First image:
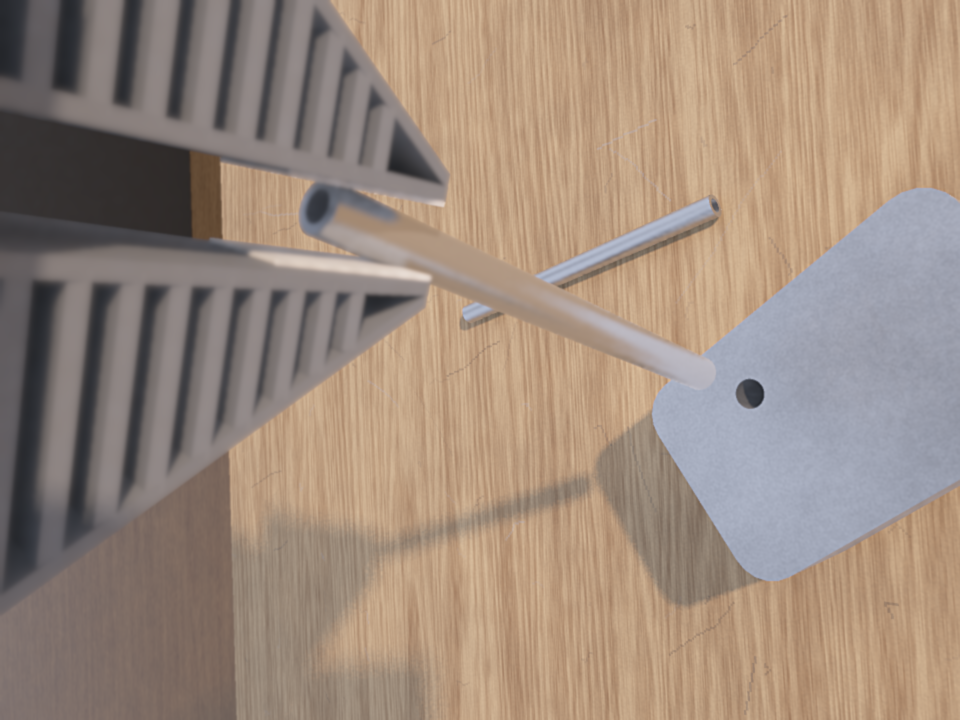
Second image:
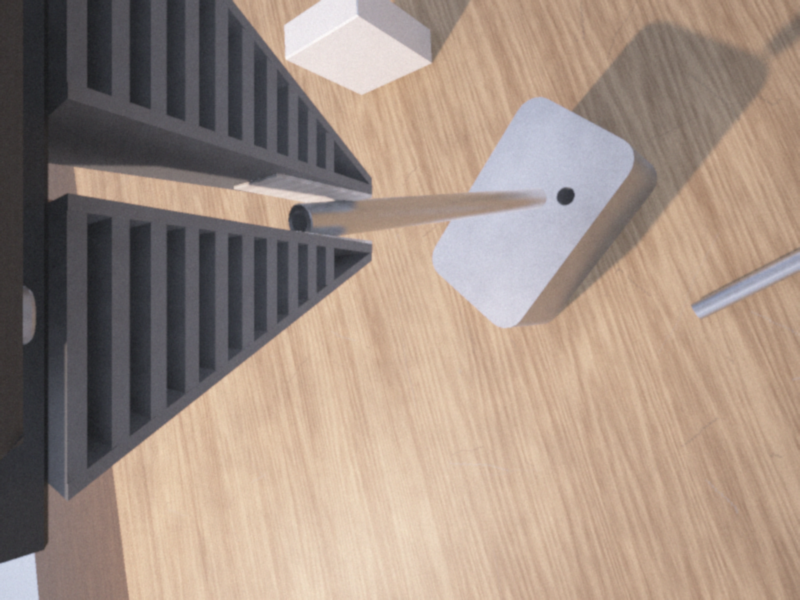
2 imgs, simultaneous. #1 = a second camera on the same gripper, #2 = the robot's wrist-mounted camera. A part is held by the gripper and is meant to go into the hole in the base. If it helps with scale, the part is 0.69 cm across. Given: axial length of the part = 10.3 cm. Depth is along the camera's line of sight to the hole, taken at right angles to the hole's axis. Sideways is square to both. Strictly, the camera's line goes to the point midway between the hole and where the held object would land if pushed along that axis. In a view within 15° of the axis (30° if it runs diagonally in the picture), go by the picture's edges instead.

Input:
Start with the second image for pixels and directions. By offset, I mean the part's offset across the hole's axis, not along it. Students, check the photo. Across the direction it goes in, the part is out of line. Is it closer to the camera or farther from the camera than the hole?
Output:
Closer
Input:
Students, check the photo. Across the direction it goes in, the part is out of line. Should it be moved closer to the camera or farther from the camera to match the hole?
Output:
Farther
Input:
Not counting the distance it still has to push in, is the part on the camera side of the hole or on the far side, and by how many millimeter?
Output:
On the camera side, 2 mm.
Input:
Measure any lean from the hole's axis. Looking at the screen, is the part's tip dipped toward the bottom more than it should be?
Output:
No
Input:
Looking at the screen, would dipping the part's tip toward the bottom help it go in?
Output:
Yes
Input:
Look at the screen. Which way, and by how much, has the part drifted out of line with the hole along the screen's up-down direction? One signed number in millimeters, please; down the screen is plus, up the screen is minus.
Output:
+4 mm
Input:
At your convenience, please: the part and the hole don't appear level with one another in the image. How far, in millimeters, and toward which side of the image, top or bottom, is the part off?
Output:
Toward the bottom, 4 mm
